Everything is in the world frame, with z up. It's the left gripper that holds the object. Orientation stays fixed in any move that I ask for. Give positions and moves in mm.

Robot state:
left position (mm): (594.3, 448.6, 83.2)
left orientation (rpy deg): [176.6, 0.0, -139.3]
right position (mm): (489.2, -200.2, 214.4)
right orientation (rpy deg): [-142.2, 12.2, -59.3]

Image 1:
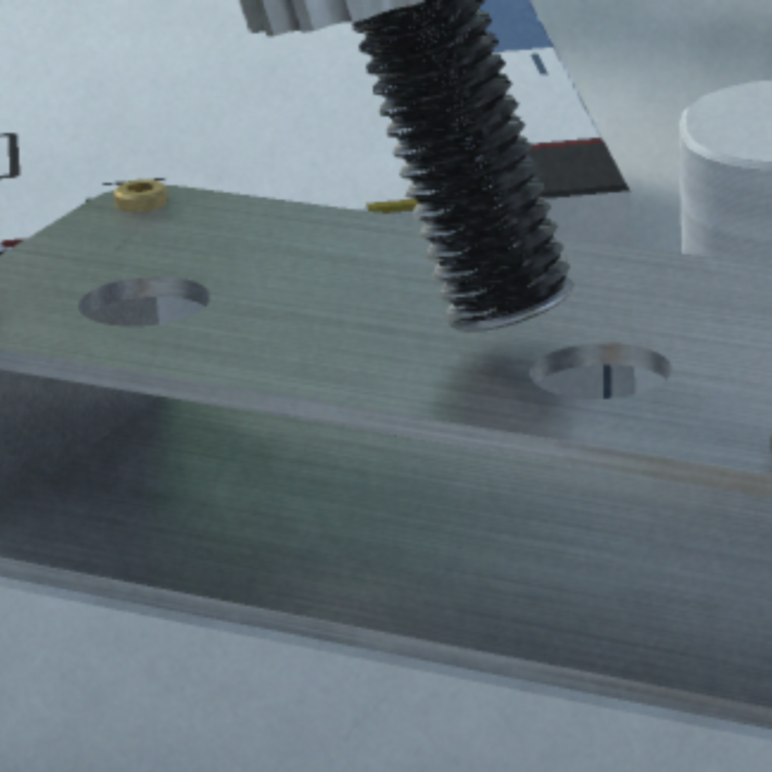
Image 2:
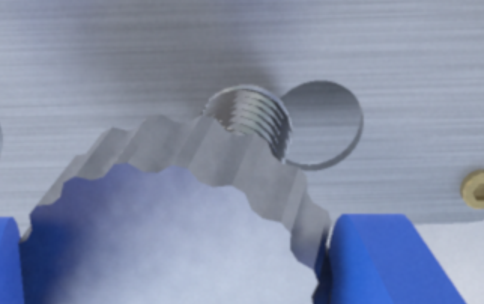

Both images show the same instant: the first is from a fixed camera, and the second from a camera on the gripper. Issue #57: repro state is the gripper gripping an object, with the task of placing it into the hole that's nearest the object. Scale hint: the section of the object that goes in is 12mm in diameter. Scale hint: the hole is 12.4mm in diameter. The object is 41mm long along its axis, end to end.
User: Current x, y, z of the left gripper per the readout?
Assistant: (594.3, 448.6, 83.2)
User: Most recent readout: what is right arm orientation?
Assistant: [-142.2, 12.2, -59.3]
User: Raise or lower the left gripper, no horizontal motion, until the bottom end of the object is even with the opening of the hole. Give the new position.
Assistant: (594.3, 448.6, 79.3)
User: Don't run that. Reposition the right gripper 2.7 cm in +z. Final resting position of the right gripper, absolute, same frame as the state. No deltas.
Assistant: (489.2, -200.2, 241.4)
